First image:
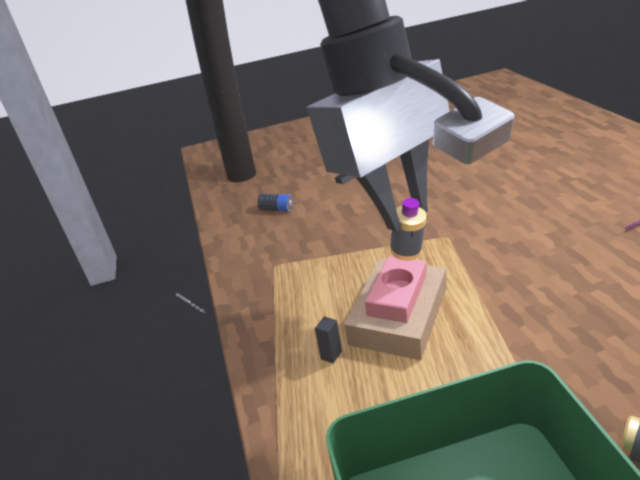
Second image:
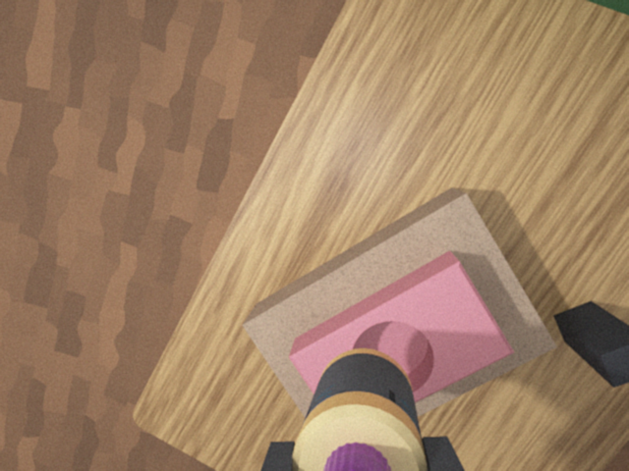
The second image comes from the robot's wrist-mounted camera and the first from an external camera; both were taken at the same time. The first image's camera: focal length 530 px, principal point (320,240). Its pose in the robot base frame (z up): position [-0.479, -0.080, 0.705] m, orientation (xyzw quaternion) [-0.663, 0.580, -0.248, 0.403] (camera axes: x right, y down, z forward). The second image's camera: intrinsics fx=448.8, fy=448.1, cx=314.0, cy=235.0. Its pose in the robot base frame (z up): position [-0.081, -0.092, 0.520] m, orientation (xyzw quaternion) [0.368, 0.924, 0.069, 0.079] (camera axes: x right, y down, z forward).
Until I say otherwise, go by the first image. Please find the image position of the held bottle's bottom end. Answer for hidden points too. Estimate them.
(405,251)

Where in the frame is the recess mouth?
(397,278)

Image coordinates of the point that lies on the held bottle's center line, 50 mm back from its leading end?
(409,213)

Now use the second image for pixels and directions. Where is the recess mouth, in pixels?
(392,359)

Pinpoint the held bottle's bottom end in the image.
(364,392)

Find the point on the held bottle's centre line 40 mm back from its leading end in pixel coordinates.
(359,452)

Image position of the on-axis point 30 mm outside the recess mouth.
(398,399)

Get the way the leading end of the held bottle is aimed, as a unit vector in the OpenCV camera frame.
[0.14, -0.04, 0.99]

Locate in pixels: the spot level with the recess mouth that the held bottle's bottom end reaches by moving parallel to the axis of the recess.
(363,354)

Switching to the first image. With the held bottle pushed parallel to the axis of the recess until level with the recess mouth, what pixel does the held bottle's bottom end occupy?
(406,274)

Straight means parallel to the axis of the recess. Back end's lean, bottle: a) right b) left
a

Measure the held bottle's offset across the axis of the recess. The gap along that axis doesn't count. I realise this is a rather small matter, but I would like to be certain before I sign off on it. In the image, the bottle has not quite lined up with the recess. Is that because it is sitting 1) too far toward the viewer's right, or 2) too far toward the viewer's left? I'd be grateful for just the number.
1

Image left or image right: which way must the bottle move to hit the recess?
Image left

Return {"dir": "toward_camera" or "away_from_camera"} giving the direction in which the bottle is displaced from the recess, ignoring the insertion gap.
{"dir": "away_from_camera"}

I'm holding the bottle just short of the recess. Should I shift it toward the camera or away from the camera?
I should shift it toward the camera.

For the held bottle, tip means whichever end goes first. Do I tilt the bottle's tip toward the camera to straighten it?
Yes.

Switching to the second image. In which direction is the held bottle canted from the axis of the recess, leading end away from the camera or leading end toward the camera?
Away
